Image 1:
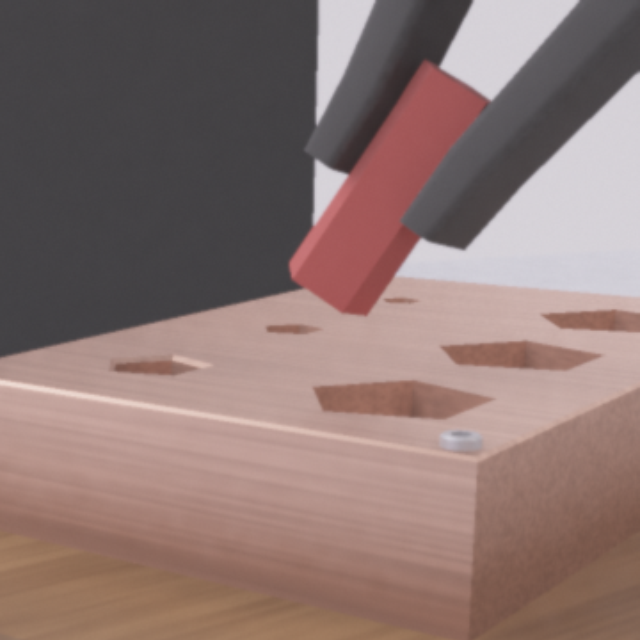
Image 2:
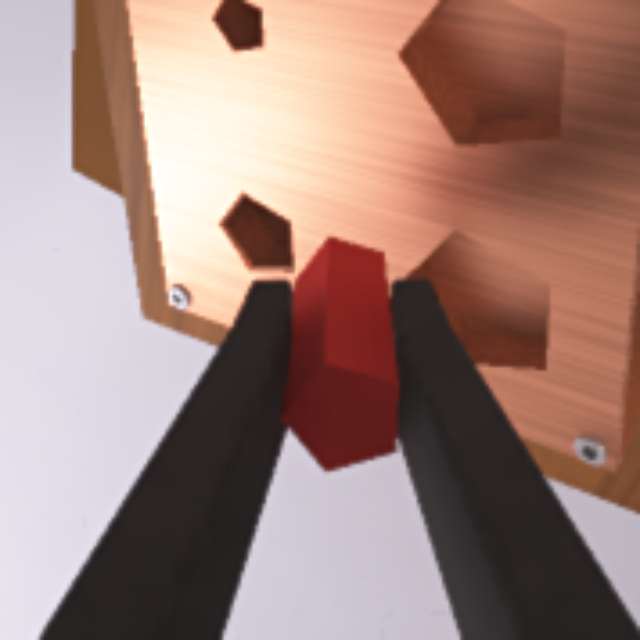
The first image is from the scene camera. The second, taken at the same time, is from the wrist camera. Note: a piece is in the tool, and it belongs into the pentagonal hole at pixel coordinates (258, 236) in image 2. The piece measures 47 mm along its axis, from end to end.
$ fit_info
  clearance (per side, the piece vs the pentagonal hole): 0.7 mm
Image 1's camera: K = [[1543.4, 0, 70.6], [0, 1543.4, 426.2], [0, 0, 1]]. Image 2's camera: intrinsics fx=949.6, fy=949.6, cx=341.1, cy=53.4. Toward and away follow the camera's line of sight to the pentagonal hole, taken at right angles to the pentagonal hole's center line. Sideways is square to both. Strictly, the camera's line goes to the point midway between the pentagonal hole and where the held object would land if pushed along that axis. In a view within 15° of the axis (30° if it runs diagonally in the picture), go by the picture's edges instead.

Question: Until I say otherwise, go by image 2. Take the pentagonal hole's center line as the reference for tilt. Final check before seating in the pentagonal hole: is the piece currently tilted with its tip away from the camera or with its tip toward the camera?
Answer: It is tilted with its tip 29° away from the camera.
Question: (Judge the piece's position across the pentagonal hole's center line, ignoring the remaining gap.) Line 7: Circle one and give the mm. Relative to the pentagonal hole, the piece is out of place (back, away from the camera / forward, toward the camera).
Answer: Forward, toward the camera, 29 mm
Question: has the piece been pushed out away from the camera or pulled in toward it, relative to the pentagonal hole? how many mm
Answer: pulled in toward the camera, 29 mm
